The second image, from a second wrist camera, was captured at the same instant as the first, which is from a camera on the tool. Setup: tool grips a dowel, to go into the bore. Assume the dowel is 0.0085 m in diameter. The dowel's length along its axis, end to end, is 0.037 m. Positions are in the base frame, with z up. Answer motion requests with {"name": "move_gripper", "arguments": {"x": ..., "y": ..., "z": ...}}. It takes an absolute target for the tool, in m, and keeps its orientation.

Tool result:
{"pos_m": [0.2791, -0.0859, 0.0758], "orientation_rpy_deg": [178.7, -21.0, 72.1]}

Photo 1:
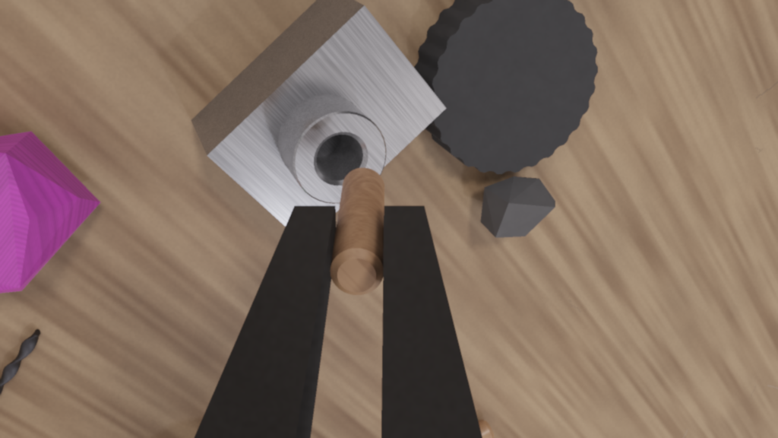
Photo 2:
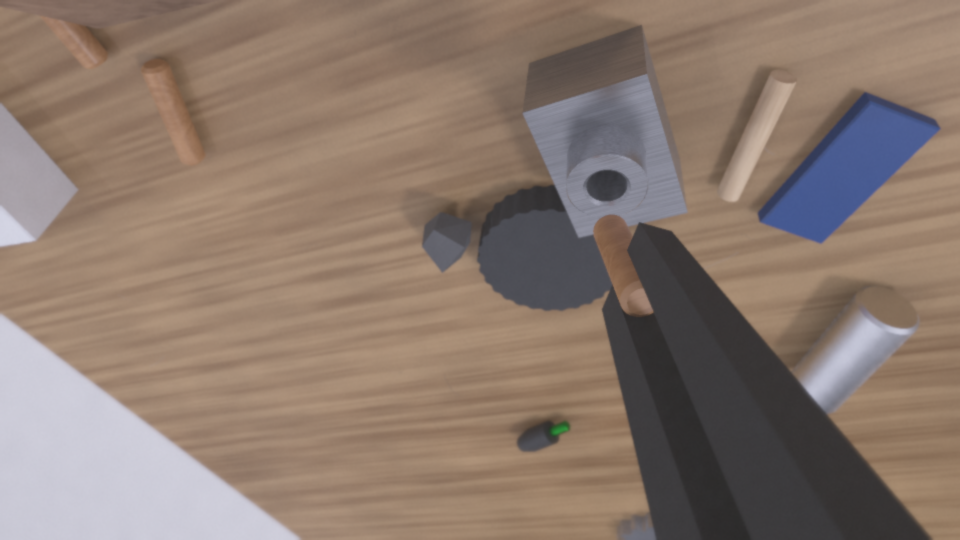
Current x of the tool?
0.2791

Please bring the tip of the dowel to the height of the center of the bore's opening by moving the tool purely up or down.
{"name": "move_gripper", "arguments": {"x": 0.2791, "y": -0.0859, "z": 0.0598}}

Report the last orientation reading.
[178.7, -21.0, 72.1]
